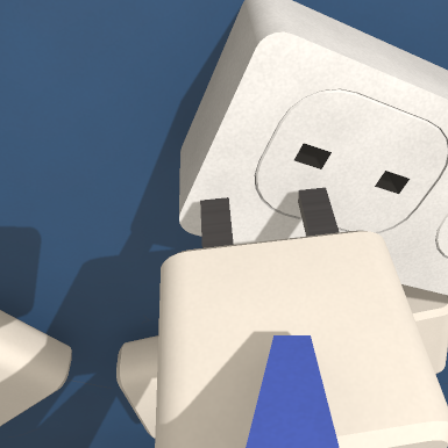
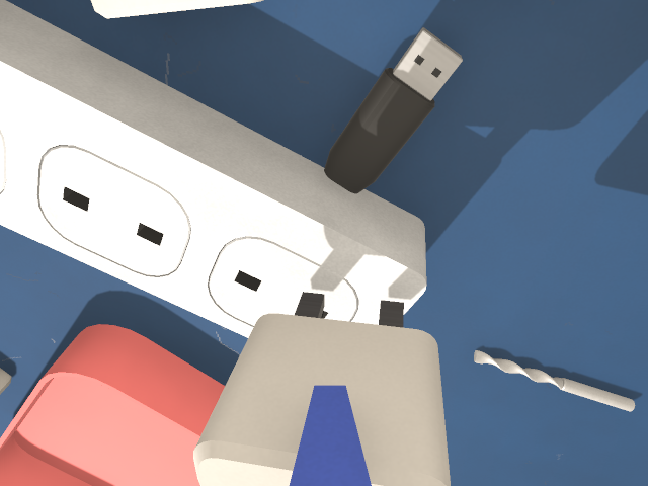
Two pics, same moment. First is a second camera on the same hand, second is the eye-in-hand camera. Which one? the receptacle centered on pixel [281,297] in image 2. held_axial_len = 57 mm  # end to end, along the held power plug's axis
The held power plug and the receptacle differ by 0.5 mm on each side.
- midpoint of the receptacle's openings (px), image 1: (353, 170)
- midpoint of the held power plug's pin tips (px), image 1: (263, 198)
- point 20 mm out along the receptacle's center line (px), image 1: (380, 226)
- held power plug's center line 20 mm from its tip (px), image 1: (276, 269)
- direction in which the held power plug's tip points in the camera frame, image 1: [-0.15, -0.67, 0.73]
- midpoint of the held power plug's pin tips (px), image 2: (352, 301)
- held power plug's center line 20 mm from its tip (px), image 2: (343, 349)
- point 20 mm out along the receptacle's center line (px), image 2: (262, 348)
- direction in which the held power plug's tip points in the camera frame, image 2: [0.17, -0.46, 0.87]
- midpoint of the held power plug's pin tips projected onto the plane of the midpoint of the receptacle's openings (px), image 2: (353, 295)
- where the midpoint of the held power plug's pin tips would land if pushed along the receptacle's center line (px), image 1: (262, 191)

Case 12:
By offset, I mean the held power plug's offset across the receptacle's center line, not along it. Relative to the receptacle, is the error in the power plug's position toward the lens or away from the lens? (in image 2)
Toward the lens

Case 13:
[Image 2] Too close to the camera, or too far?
Too close.

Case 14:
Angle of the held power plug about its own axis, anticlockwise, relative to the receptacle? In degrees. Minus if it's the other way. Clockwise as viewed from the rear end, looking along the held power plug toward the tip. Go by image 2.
27

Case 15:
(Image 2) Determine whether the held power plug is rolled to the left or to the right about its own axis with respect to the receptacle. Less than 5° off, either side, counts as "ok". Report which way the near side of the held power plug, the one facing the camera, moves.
left

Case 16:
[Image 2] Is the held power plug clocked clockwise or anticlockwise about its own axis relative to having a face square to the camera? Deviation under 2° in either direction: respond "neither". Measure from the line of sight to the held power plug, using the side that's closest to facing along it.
anticlockwise

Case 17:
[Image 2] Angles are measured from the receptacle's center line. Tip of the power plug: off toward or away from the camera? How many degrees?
Away, 7°

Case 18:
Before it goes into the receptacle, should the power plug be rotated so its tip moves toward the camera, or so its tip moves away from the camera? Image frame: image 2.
It should be rotated so its tip moves toward the camera.

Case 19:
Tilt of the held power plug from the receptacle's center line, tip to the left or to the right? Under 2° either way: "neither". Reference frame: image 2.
neither

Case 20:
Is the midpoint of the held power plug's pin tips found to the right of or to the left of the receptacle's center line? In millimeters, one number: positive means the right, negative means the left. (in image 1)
-22

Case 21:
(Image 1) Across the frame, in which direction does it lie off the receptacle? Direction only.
left

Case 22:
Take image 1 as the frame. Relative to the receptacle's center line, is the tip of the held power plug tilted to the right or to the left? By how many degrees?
2° right

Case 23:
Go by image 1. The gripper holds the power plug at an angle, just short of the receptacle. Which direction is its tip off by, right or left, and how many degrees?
Right, 2 degrees
